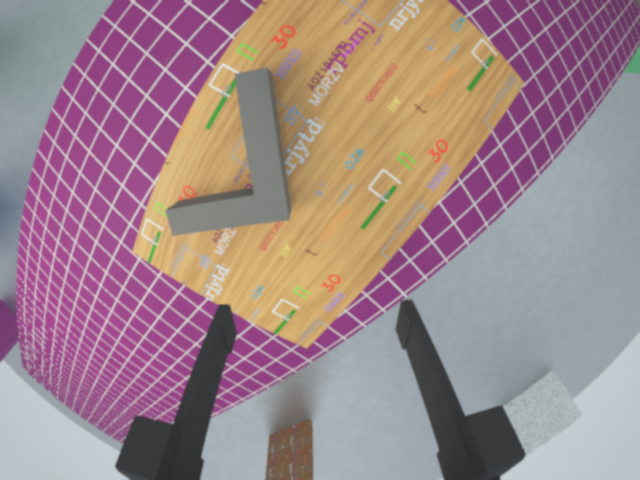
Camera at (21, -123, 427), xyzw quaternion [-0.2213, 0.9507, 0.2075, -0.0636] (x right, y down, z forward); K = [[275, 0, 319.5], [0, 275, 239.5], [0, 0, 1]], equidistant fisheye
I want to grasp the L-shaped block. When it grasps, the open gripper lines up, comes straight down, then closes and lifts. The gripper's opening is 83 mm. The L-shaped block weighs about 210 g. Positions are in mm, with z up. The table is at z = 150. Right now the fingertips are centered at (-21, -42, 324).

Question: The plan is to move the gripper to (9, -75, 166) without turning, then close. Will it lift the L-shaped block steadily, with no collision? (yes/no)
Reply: no

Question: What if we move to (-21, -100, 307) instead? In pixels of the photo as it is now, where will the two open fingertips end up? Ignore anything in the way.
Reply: (281, 207) and (450, 206)

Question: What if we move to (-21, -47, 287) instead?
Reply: (250, 273) and (386, 269)

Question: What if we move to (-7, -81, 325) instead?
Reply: (229, 246) and (423, 242)

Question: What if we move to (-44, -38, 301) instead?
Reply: (277, 311) and (413, 305)

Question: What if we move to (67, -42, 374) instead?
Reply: (31, 304) and (188, 328)

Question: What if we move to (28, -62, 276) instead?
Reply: (190, 213) and (325, 208)

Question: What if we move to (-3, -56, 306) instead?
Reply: (219, 265) and (377, 262)

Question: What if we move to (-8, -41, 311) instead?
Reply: (218, 295) and (372, 293)
